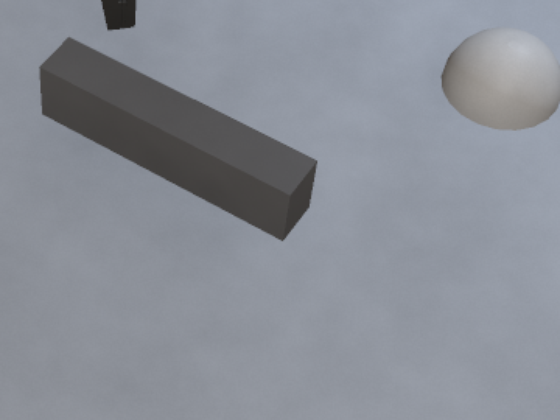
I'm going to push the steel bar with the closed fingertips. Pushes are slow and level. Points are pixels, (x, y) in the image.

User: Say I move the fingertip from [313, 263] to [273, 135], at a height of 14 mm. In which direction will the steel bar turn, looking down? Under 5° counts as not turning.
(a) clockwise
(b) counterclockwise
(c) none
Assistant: b

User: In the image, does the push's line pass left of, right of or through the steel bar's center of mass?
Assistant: Right of it

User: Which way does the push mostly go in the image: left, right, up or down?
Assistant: up
